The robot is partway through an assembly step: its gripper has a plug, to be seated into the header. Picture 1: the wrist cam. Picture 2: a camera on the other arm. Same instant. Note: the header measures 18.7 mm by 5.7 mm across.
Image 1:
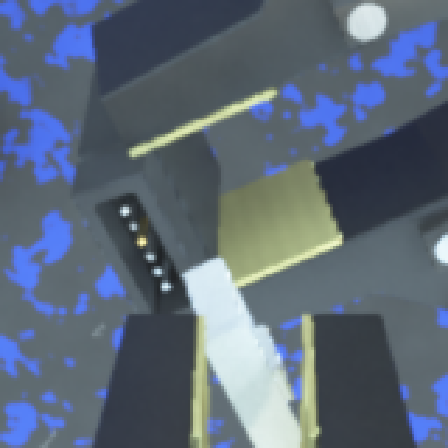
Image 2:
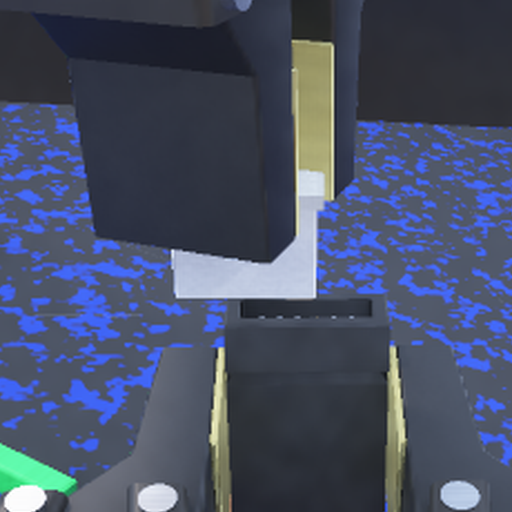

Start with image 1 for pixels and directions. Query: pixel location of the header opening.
x=145, y=256

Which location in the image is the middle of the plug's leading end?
x=229, y=319

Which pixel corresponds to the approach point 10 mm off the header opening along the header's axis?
x=140, y=306

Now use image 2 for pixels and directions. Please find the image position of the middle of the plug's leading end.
x=246, y=287

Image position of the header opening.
x=306, y=308

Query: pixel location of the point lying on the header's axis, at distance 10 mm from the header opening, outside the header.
x=306, y=242

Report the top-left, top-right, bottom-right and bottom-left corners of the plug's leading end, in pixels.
x=178, y=275, x=316, y=276, x=316, y=300, x=175, y=299

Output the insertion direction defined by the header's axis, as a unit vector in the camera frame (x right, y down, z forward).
[0.00, 0.88, 0.47]

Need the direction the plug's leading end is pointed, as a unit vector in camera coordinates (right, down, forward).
[-0.01, 0.75, 0.66]

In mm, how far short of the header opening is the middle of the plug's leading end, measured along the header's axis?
7.2 mm

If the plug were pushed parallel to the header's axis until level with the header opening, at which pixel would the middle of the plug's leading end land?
x=248, y=336

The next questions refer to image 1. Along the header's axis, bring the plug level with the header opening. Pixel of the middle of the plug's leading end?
x=230, y=284

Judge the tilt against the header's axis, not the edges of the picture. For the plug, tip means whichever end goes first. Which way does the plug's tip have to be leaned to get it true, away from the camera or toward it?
Toward

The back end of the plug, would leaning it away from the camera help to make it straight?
Yes

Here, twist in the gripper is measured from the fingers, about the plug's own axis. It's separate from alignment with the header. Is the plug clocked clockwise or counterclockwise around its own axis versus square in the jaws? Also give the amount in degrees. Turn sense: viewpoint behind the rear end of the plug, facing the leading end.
22° counterclockwise

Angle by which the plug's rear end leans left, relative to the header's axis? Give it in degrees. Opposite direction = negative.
-11

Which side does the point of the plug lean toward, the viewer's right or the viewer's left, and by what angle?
The viewer's left, 11°

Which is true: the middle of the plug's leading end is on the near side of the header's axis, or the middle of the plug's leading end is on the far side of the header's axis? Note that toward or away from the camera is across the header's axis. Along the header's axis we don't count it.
Far side

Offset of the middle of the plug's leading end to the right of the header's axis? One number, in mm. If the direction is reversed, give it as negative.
10.8

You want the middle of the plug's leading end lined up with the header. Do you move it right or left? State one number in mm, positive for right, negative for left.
-10.8

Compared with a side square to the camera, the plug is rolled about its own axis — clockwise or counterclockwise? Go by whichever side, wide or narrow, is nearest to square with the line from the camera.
Counterclockwise

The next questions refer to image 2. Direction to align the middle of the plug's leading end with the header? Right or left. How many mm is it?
8.0 mm right
